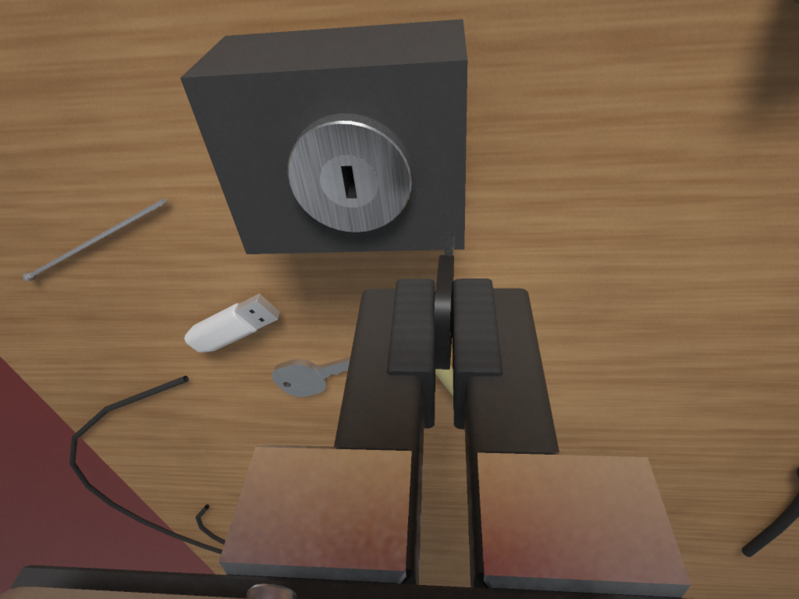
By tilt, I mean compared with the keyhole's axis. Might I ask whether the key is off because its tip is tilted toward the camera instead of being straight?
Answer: No
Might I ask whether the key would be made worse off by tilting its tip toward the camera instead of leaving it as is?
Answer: No
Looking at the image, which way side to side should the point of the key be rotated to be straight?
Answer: Left
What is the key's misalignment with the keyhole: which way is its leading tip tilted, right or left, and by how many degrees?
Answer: Right, 4 degrees
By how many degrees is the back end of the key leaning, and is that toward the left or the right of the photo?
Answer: 4°, toward the left.
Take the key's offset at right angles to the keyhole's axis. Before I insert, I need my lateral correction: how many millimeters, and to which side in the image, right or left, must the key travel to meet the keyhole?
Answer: 26 mm, left
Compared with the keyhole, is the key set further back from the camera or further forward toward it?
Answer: Further back
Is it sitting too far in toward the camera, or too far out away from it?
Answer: Too far out away from it
